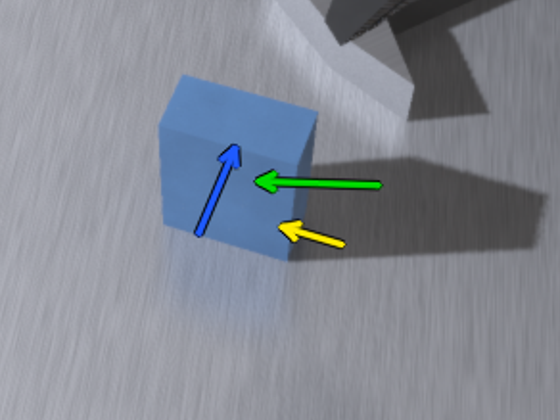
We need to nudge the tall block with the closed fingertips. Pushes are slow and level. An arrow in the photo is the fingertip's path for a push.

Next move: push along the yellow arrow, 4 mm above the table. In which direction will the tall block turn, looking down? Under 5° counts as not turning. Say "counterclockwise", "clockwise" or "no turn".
no turn
